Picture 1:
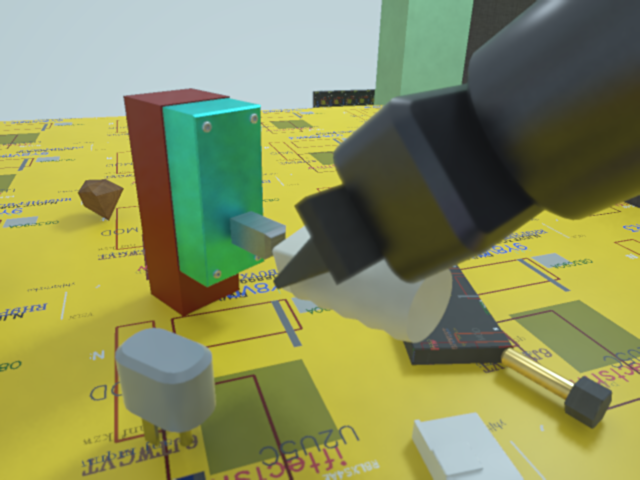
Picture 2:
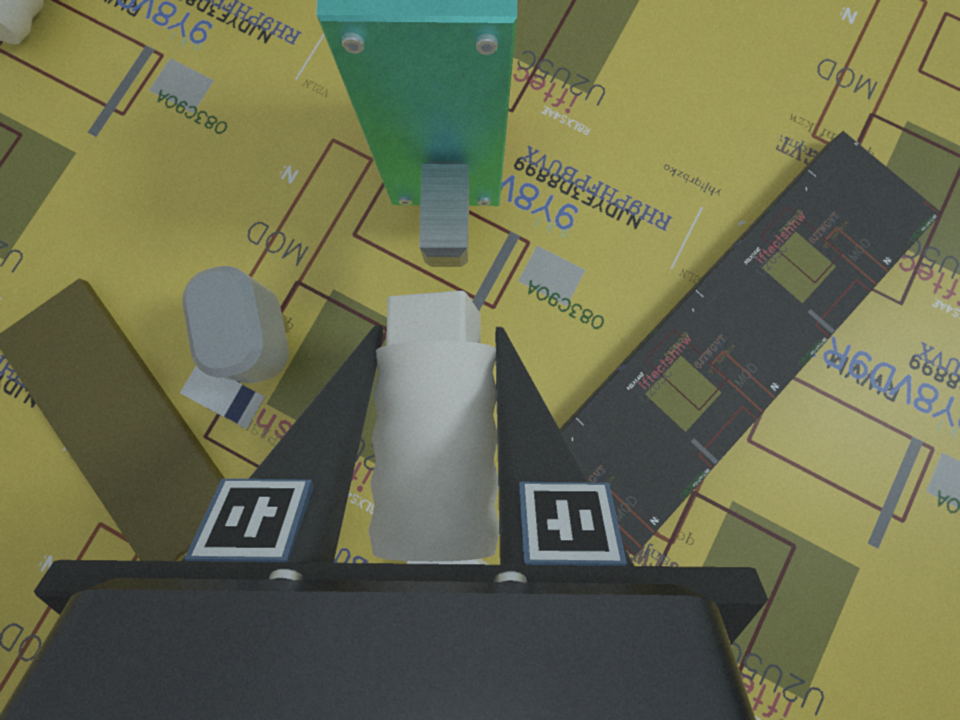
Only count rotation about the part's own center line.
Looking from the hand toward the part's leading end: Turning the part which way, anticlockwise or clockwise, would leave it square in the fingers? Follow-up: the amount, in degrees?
12° clockwise
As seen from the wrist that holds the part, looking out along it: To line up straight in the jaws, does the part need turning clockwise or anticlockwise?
clockwise
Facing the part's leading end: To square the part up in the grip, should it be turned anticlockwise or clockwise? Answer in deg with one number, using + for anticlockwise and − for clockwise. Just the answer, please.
12
